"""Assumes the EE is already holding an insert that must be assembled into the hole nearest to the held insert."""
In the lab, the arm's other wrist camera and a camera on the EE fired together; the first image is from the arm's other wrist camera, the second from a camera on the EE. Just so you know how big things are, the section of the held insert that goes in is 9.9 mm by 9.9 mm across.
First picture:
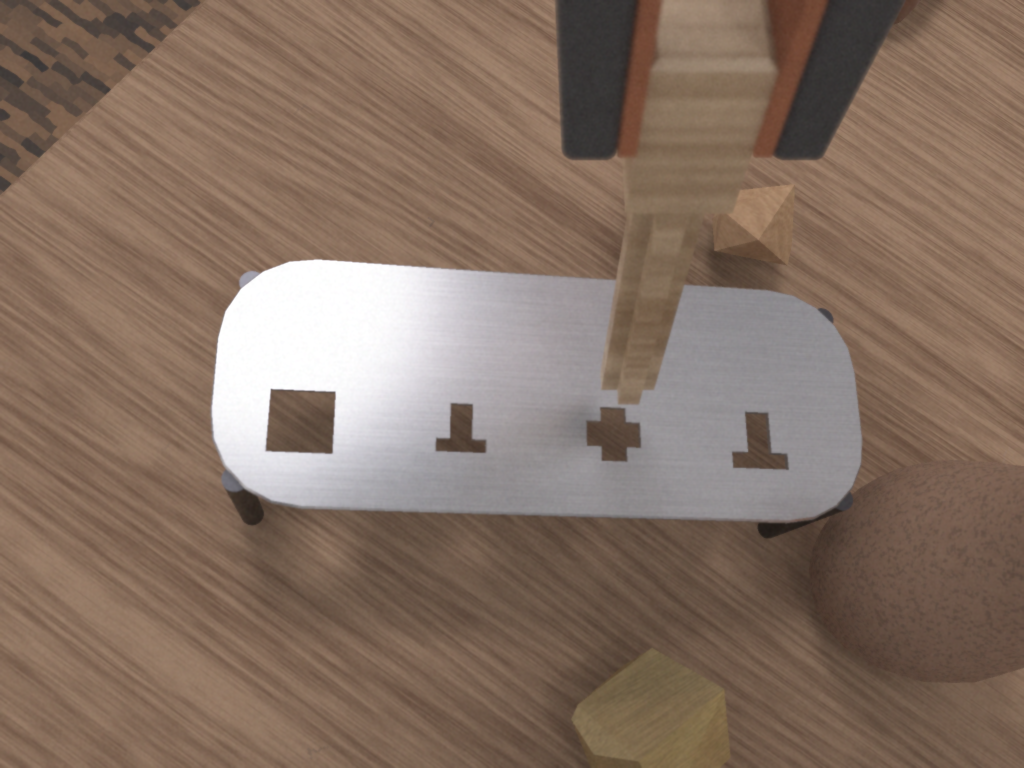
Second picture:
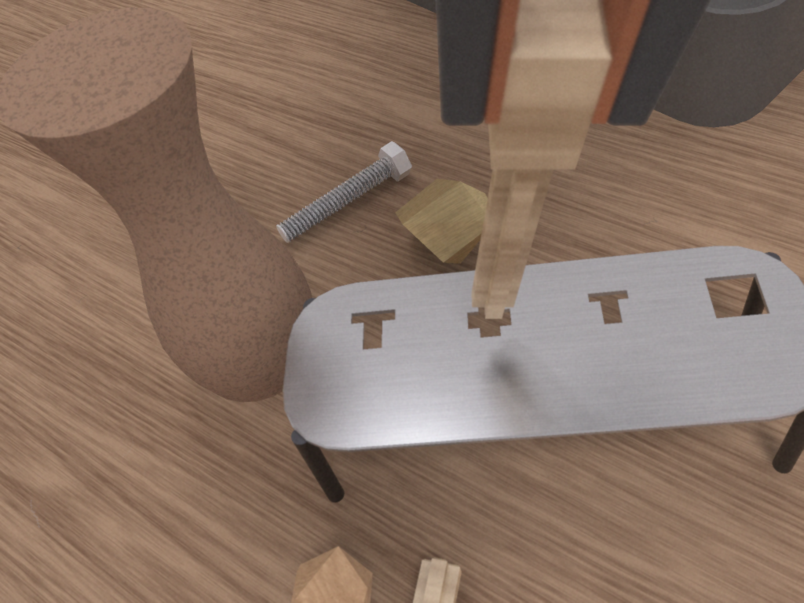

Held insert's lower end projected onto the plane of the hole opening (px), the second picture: (496, 337)
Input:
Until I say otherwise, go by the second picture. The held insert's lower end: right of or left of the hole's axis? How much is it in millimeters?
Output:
Right, 1.3 mm
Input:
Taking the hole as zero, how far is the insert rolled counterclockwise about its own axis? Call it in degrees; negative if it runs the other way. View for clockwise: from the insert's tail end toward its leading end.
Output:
-1
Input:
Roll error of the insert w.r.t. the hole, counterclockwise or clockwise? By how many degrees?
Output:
Clockwise, 1°
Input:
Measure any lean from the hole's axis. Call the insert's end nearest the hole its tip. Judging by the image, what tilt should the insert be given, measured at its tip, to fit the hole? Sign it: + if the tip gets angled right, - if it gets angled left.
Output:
9°
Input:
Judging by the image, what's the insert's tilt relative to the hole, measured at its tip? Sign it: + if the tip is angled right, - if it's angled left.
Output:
-9°
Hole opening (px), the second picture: (489, 318)
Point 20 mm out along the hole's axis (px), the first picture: (642, 406)
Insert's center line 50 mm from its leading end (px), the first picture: (663, 221)
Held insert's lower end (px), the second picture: (492, 301)
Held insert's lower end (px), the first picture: (626, 382)
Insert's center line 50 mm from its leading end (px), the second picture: (520, 175)
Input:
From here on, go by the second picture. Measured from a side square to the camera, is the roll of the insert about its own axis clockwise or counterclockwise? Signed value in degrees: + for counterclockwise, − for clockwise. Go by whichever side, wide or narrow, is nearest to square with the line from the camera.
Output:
+14
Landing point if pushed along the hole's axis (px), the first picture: (605, 405)
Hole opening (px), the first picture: (613, 434)
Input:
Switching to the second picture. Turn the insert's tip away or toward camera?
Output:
toward
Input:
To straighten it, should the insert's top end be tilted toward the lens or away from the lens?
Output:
Away from the lens, 10 degrees.
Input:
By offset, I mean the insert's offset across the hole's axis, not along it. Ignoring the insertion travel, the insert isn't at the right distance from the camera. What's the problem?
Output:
It's too close to the camera.
